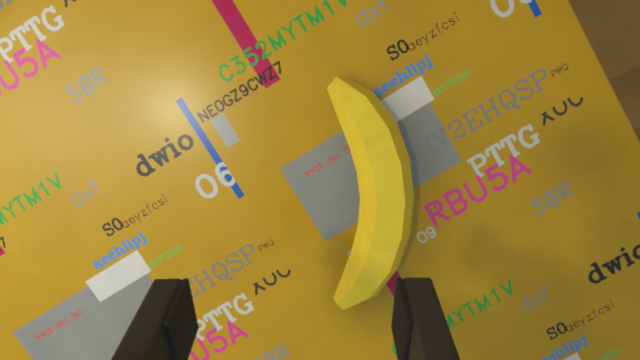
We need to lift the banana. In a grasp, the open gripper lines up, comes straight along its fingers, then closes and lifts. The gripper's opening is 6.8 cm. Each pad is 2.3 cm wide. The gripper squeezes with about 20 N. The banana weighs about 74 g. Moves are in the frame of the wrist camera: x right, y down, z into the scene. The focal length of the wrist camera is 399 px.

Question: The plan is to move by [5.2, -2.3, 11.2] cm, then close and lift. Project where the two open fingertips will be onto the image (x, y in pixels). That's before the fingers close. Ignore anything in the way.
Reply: [334, 211] and [443, 210]

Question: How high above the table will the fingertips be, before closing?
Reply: 0.8 cm

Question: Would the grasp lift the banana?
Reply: Yes
